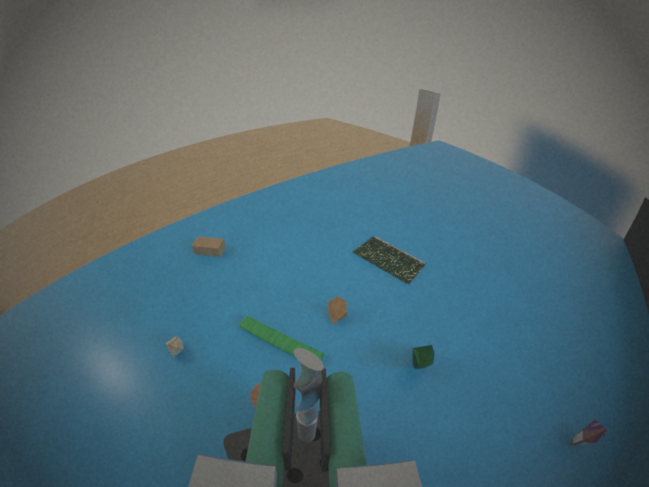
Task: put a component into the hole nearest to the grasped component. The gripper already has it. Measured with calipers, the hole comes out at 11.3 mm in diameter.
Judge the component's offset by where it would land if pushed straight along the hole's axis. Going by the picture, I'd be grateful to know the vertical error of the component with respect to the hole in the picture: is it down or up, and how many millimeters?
Down, 4.9 mm
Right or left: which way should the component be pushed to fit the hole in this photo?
It should be pushed to the right.
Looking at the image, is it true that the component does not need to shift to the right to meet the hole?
No
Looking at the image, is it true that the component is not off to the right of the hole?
Yes
